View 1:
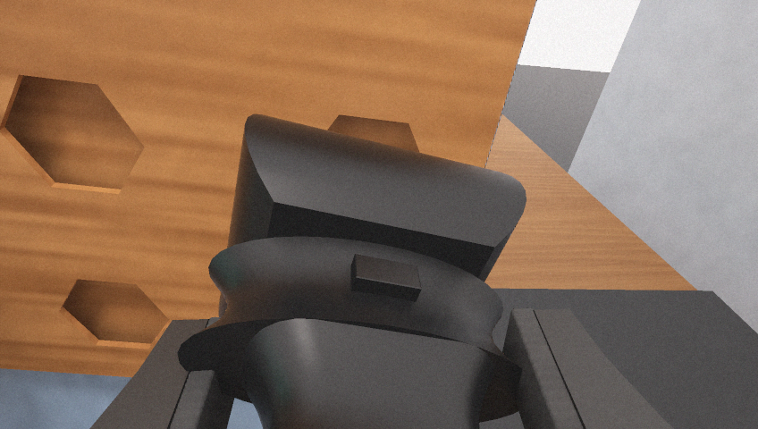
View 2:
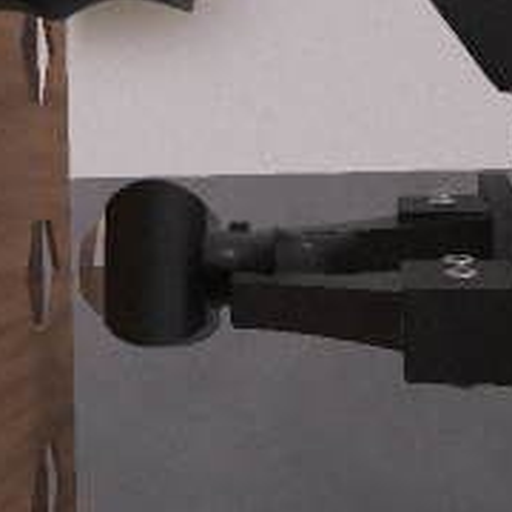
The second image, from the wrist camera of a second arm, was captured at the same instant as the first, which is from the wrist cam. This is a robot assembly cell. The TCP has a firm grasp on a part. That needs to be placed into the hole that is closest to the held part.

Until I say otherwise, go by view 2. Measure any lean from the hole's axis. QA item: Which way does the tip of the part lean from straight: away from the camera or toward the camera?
The tip leans 2° toward the camera.
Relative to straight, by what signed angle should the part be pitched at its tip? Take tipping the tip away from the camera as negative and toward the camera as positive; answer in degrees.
-2°
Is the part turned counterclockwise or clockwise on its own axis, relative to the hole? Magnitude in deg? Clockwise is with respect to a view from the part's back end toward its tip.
clockwise, 8°
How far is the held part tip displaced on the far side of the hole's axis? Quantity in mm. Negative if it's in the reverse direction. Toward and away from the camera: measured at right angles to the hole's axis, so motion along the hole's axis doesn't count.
-2
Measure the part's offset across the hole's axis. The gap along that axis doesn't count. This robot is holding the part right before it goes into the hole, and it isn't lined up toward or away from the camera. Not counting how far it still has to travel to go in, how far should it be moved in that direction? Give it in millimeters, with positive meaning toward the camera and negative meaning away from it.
-2 mm
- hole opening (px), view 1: (366, 172)
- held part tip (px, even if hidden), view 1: (357, 189)
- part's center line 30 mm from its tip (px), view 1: (366, 332)
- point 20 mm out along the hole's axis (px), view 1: (367, 239)
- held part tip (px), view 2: (84, 268)
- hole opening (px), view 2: (43, 274)
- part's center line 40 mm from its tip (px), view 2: (303, 268)
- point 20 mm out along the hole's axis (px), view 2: (147, 274)
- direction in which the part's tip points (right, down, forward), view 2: [-0.98, 0.02, 0.22]
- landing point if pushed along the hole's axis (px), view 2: (41, 268)
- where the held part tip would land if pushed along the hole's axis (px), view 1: (358, 165)
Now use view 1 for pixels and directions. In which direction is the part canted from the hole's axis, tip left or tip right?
left
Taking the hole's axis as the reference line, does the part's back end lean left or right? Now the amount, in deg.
right, 2°
